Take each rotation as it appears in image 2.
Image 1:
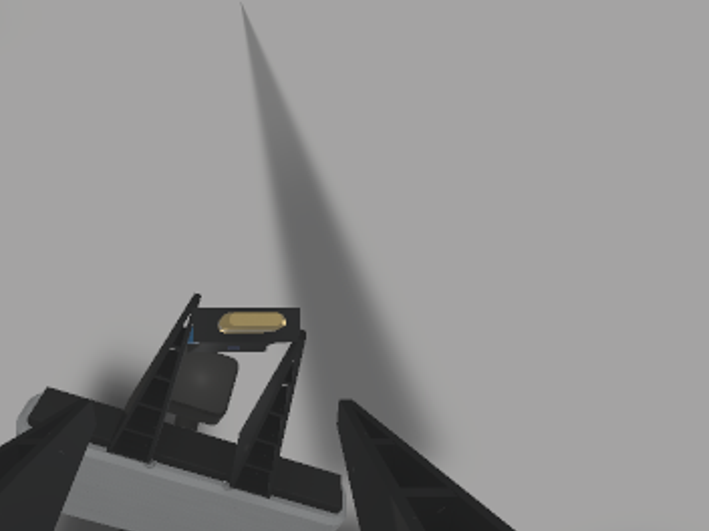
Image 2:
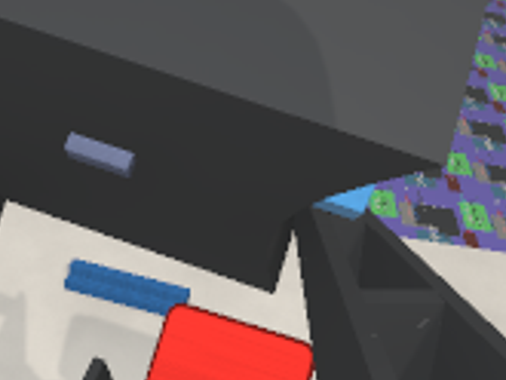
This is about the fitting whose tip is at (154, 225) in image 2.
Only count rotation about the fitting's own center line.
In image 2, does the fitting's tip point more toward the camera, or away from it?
Away
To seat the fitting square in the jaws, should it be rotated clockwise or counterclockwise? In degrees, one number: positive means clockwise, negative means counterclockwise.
-19
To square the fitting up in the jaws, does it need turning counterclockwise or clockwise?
Counterclockwise
